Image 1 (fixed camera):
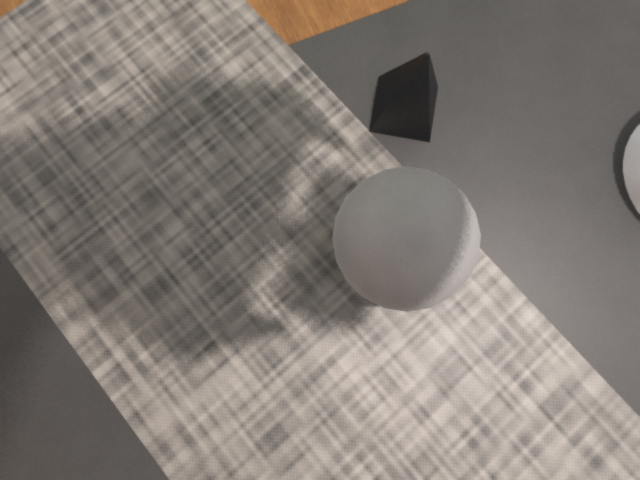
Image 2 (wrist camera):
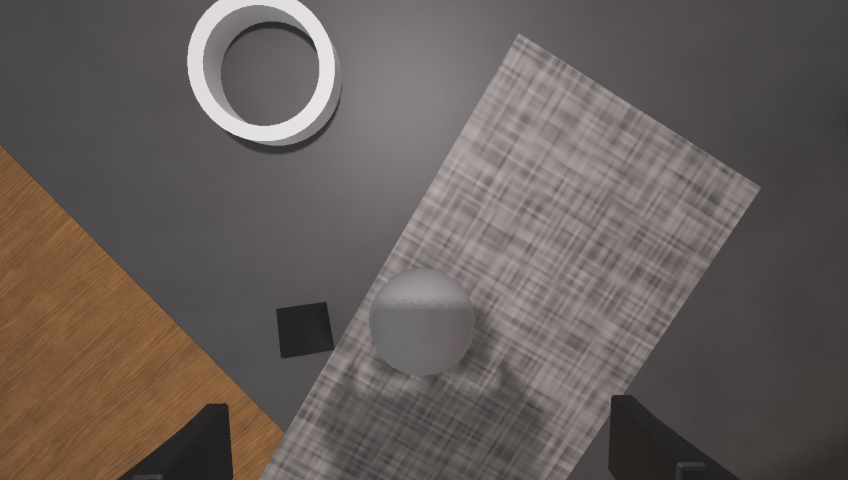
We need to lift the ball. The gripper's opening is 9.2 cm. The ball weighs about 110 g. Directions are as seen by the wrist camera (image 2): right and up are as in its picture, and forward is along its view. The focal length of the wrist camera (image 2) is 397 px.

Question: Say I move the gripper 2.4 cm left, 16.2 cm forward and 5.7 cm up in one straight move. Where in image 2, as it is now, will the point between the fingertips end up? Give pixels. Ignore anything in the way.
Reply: [386, 226]

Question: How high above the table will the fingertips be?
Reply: 3.7 cm

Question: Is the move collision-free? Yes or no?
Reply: Yes
